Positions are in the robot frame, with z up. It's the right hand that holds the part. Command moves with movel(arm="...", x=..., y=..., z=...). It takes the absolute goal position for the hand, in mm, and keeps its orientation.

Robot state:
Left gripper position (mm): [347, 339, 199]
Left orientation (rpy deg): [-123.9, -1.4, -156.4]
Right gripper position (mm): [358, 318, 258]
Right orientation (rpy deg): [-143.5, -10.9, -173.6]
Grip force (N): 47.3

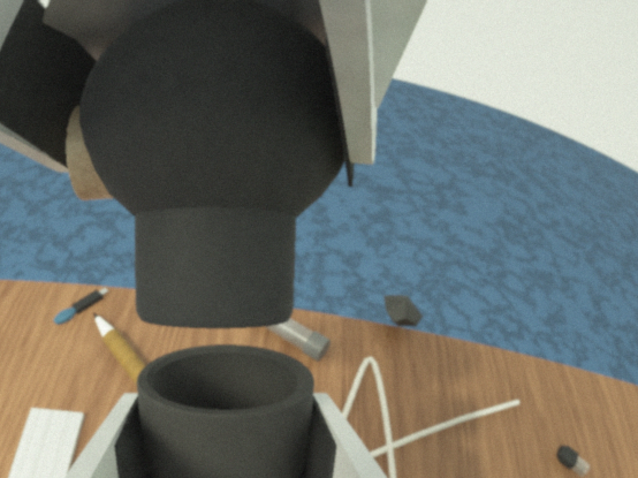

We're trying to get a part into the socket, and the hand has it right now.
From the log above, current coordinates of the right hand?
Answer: [358, 318, 258]
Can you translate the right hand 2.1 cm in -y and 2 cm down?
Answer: movel(arm="right", x=358, y=297, z=238)
